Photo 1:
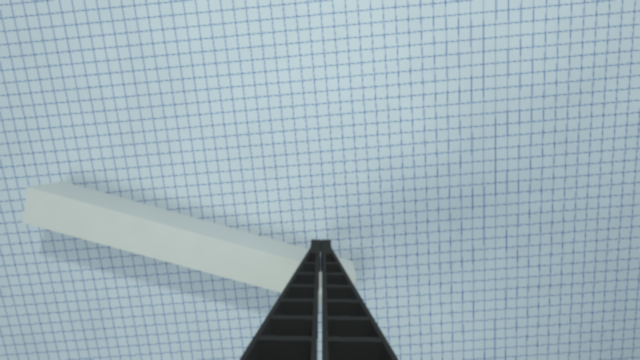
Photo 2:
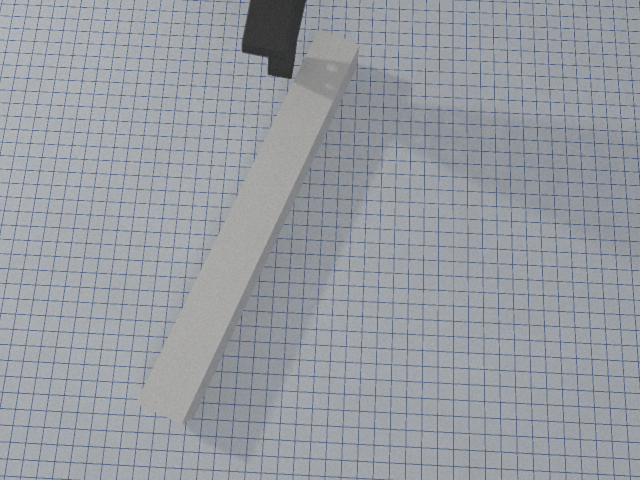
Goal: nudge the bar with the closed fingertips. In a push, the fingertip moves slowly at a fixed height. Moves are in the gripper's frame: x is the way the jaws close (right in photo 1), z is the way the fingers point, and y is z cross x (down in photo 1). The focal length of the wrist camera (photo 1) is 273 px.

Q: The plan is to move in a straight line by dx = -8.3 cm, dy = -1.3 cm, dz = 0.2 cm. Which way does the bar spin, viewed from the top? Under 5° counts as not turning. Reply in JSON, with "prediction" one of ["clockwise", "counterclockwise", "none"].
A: {"prediction": "none"}

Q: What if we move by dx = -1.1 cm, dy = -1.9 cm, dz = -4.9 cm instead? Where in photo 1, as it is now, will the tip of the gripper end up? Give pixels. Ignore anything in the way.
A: [298, 263]

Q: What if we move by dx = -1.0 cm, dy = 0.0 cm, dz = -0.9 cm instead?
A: [304, 254]

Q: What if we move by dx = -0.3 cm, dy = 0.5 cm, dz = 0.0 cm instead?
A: [315, 254]

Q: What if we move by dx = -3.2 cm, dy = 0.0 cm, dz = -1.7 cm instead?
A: [269, 261]

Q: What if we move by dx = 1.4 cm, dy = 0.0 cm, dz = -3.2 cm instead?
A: [346, 276]

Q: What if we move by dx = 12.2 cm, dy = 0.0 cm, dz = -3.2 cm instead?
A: [540, 279]
